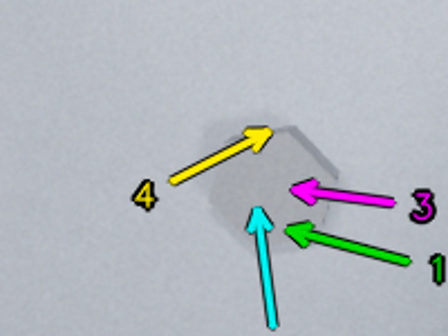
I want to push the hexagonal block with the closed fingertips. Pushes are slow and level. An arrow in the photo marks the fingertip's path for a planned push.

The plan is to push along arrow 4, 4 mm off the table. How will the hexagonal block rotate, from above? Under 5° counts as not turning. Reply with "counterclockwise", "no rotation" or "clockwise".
clockwise
